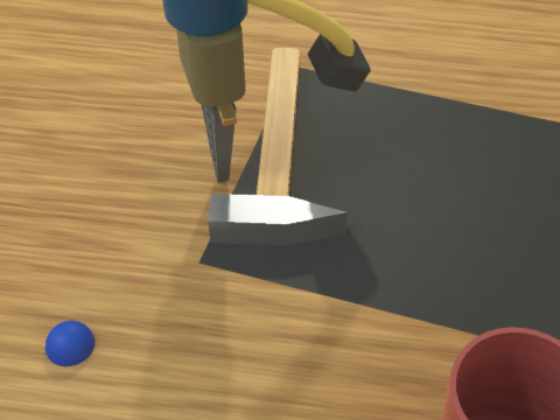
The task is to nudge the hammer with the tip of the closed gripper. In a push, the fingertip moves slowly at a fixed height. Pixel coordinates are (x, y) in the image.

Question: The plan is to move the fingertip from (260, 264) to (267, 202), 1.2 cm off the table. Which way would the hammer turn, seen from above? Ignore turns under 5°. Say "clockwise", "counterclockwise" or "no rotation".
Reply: no rotation
